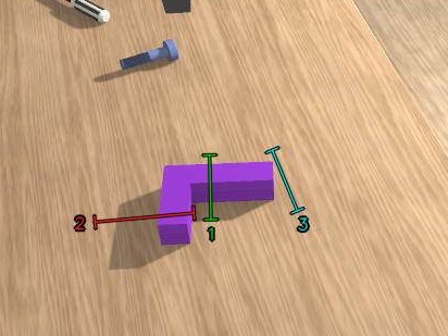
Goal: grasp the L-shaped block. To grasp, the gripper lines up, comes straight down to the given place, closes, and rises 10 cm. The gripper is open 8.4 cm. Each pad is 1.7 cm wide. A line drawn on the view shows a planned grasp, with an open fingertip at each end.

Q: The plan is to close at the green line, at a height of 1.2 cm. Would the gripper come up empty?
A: No.
